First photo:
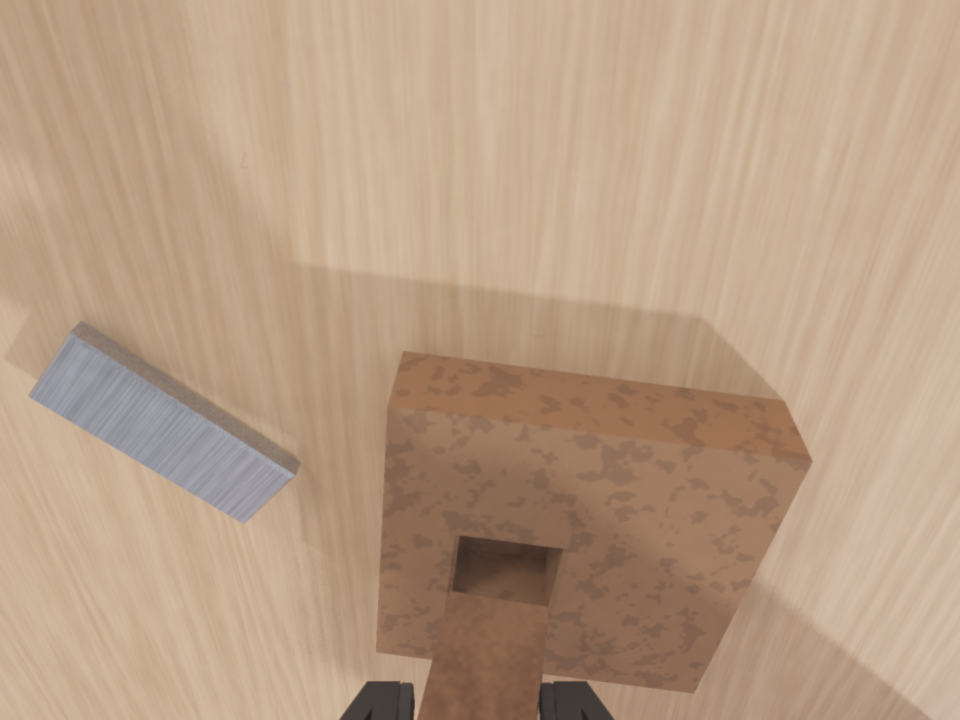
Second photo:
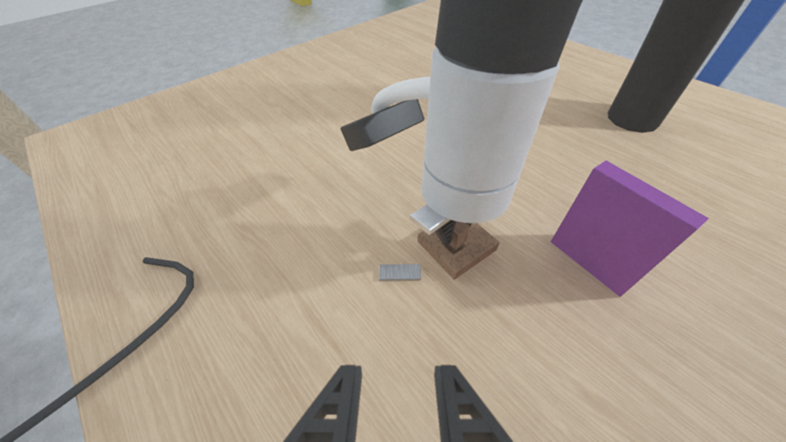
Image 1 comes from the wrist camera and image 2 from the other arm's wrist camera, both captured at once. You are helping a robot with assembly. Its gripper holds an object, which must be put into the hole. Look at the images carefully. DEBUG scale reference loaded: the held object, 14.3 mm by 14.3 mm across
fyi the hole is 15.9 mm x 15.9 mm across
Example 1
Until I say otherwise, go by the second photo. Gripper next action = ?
Tilt the object's back end 7° away from the camera, pivoting on its leading end. Roll it 6° clockwise, as seen from its back end. Move the object 1.0 mm away from the camera. Then guide it straight in.

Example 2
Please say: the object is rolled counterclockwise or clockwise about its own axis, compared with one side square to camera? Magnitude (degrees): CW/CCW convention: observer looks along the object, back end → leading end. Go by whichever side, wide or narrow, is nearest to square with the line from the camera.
36° clockwise
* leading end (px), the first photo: (498, 627)
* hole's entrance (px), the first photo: (504, 579)
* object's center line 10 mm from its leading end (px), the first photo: (486, 691)
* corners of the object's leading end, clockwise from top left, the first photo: (450, 590), (549, 606), (544, 662), (452, 646)
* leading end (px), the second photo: (455, 240)
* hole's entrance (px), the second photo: (454, 244)
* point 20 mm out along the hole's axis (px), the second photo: (456, 232)
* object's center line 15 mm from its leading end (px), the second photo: (456, 232)
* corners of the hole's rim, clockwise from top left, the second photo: (442, 243), (454, 235), (466, 246), (453, 254)
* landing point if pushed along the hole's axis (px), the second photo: (454, 245)
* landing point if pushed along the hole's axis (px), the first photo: (500, 583)
